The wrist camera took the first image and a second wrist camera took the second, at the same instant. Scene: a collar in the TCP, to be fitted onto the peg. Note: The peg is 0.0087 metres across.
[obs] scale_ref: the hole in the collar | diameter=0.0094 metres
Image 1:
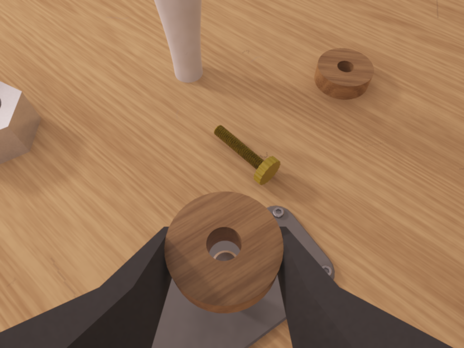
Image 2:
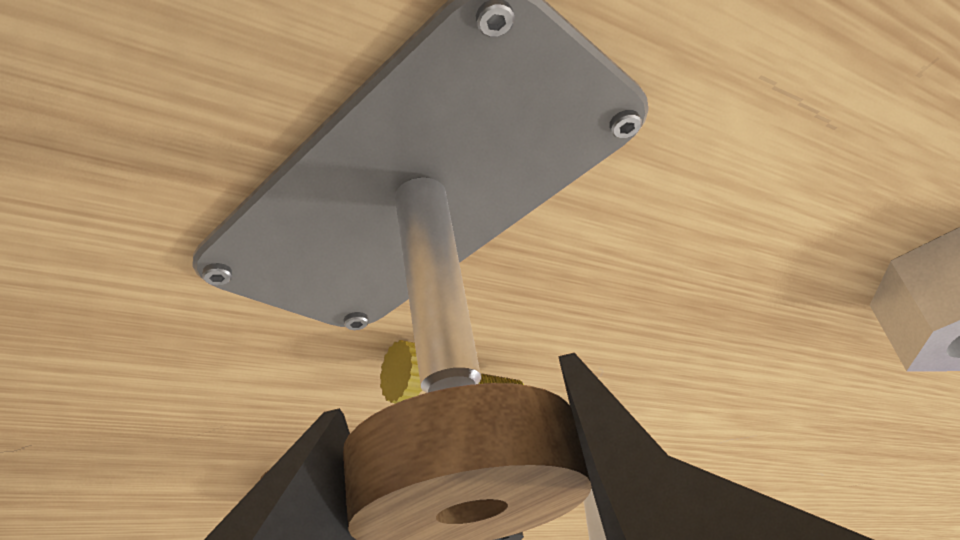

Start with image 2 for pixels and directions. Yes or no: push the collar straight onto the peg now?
Yes. It's lined up and straight, so slide it straight on.

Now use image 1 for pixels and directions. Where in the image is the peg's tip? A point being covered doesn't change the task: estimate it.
(225, 263)

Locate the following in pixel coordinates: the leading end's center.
(224, 256)

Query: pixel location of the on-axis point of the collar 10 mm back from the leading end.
(224, 244)

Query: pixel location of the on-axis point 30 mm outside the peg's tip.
(222, 224)

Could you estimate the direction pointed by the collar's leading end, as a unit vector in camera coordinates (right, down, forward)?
[0.00, 0.52, 0.85]

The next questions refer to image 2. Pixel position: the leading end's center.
(459, 435)

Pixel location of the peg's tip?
(451, 387)

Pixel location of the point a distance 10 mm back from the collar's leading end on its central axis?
(471, 508)

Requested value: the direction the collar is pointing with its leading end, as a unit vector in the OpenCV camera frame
[-0.17, -0.81, 0.56]

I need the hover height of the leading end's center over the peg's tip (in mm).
7

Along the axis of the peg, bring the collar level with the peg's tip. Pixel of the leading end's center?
(451, 387)

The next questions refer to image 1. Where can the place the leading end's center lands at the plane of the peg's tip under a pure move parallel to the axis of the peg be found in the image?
(225, 263)
